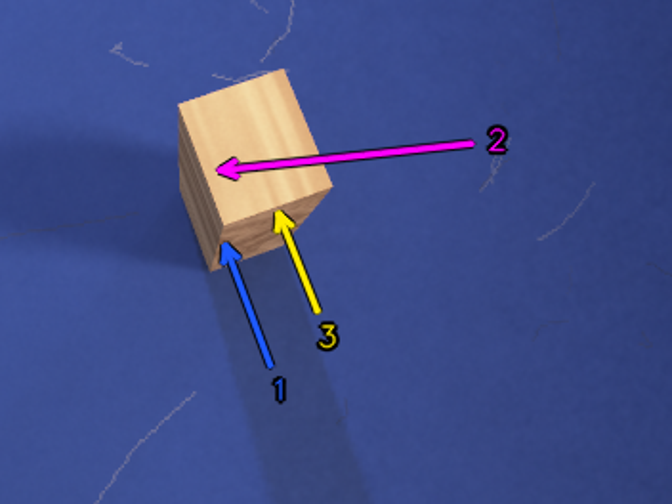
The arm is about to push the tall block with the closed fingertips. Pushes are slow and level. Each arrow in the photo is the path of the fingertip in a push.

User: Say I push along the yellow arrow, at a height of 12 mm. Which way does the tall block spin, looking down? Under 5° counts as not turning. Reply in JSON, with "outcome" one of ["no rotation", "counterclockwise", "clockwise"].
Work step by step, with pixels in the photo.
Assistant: The push goes from (317, 311) to (278, 213).
In the photo, it goes mostly up.
The center of mass is at (240, 187). Projected to the push's height, it's at (233, 208).
The push's line passes right of the center of mass.
Pushing up, right of the center of mass, turns it counterclockwise.
Answer: {"outcome": "counterclockwise"}
